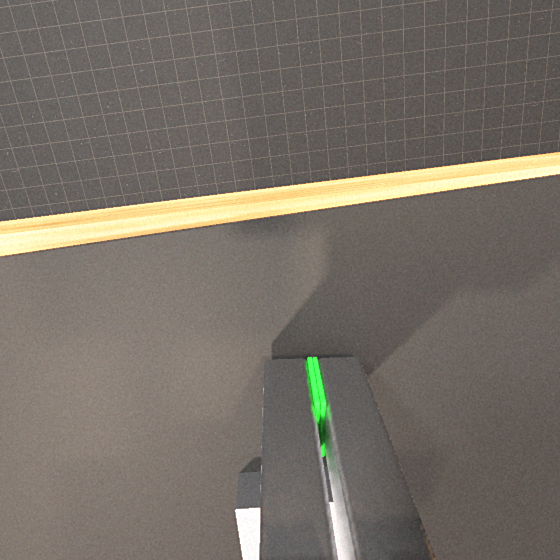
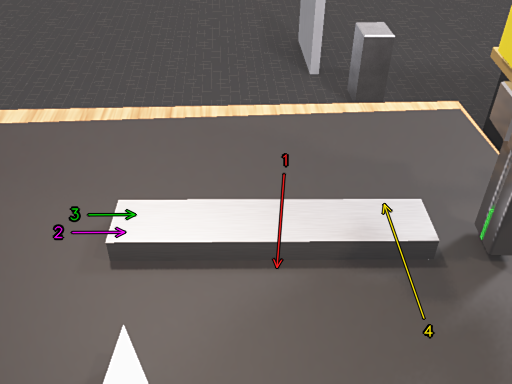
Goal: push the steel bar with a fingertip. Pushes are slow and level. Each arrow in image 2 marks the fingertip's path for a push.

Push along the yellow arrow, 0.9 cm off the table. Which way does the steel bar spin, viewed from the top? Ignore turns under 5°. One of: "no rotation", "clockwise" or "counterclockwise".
counterclockwise

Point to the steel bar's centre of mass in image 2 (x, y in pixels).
(271, 228)
